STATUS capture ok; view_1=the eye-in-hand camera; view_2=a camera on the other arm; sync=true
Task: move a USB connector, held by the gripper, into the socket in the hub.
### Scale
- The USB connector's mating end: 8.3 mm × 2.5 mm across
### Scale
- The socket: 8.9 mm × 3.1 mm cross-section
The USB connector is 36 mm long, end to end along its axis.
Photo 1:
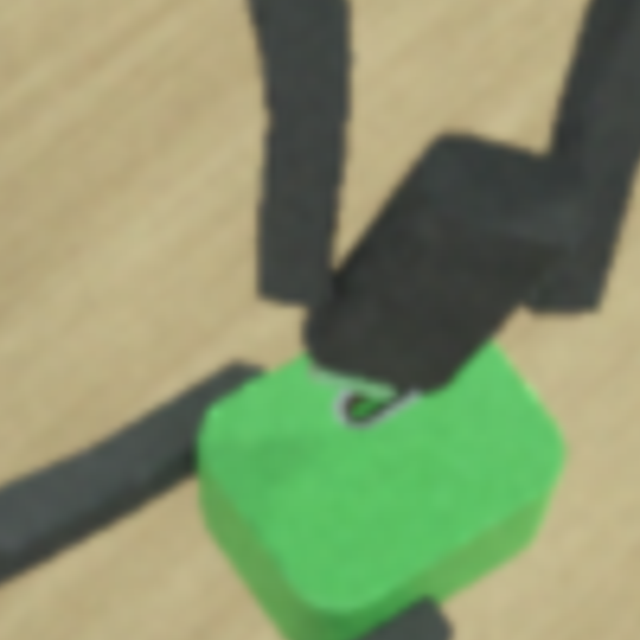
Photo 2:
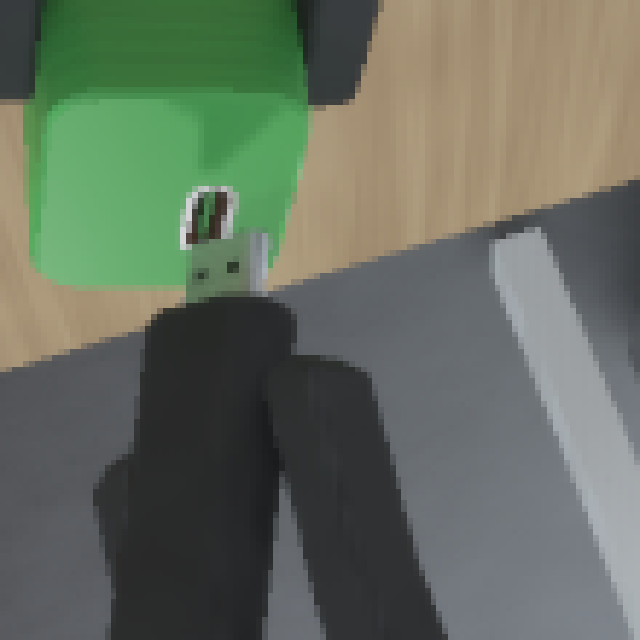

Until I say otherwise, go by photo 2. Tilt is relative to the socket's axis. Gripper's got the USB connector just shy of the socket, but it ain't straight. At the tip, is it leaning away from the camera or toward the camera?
Toward
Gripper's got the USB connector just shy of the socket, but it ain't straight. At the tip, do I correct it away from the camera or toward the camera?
Away
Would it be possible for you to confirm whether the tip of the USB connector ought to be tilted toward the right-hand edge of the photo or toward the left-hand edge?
It ought to be tilted toward the left-hand edge.
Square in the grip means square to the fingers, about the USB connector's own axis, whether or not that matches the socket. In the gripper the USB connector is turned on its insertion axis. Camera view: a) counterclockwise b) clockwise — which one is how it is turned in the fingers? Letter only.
b
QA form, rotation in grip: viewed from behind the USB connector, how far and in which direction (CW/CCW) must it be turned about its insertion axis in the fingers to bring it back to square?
7° CCW
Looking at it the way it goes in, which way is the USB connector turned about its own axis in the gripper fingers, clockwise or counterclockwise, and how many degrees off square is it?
7° clockwise
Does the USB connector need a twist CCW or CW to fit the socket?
It needs a 41° twist CCW.
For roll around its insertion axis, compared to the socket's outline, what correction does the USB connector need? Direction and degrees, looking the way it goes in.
Counterclockwise 41°
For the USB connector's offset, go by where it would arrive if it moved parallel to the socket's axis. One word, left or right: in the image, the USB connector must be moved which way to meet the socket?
left
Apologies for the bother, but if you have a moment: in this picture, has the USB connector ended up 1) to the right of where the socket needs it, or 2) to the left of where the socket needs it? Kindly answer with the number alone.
1
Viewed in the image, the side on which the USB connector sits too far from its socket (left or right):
Right
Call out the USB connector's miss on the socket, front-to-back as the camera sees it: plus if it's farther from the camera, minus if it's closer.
-3.1 mm
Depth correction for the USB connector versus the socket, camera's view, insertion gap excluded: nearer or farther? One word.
farther
